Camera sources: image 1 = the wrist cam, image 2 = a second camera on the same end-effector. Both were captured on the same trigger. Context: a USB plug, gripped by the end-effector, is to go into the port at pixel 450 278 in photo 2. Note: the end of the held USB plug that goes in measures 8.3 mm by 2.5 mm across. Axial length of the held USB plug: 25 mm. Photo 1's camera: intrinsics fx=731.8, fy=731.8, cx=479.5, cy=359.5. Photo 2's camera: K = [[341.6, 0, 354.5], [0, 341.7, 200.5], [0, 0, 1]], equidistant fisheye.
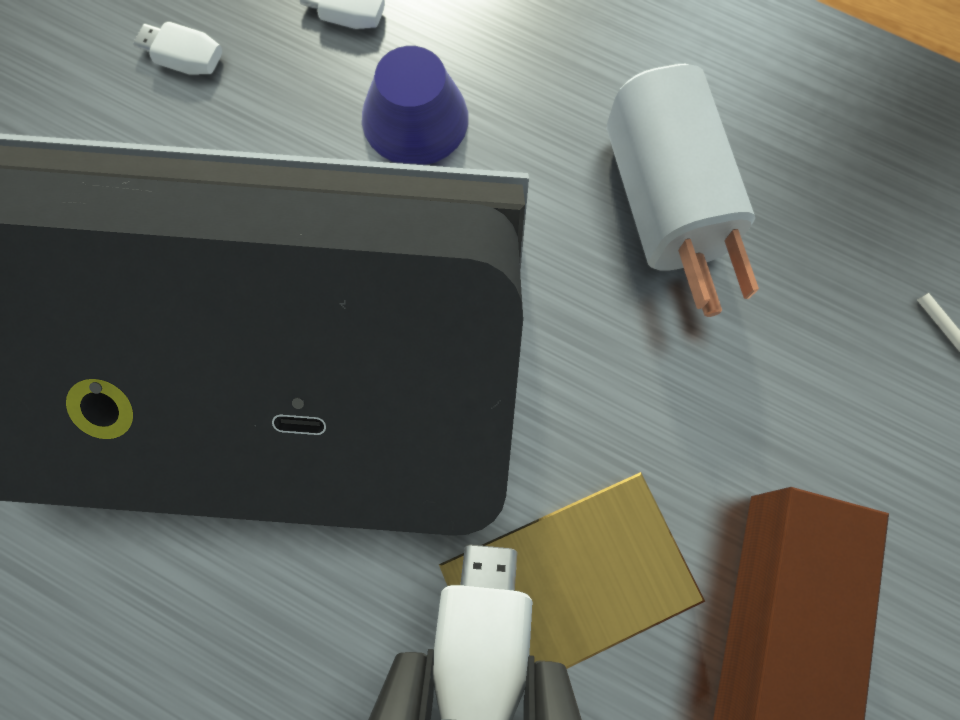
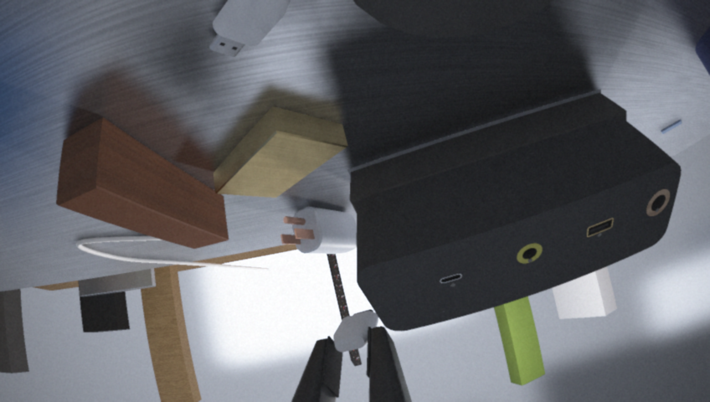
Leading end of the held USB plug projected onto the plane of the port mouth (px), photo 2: x=362, y=283
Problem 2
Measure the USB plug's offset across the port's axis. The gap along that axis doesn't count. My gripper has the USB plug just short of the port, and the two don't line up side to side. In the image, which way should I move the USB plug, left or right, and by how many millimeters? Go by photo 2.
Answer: Right, 35.3 mm
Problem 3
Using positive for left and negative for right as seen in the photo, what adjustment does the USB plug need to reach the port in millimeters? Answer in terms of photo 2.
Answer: -35.3 mm
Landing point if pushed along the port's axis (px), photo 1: x=492, y=496
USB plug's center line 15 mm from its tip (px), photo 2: x=355, y=330
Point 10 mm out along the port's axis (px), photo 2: x=455, y=297
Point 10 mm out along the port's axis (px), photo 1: x=282, y=454
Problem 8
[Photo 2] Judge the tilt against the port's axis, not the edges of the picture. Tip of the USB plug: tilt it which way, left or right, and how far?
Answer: 4° to the left
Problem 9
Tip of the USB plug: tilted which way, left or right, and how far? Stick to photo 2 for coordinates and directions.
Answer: 4° to the right
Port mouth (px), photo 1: x=299, y=424
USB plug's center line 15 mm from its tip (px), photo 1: x=481, y=648
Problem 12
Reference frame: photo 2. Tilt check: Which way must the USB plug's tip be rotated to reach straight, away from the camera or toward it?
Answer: The tip must be rotated 34° toward the camera.
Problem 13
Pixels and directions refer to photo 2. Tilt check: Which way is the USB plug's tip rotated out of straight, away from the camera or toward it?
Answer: The tip is rotated 34° away from the camera.
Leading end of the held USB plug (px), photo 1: x=491, y=548
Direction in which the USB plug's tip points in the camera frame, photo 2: [0.19, -0.07, 0.98]
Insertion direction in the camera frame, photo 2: [0.01, -0.60, 0.80]
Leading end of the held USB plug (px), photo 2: x=363, y=313
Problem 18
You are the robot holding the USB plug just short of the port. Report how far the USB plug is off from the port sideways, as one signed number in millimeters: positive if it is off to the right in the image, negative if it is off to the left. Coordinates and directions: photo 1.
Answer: +35.3 mm
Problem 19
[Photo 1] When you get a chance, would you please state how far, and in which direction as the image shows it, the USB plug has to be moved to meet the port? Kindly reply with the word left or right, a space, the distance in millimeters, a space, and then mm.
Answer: left 35.3 mm
